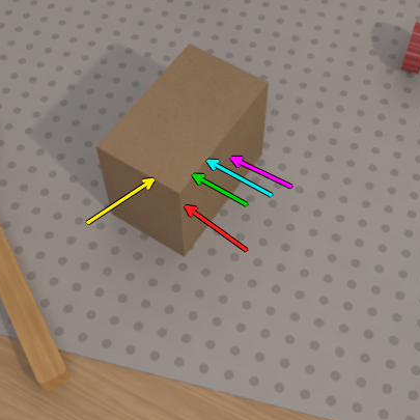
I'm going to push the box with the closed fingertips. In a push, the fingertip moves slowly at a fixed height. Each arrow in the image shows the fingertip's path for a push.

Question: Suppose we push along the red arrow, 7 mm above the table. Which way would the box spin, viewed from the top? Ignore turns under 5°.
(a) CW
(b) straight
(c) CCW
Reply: a
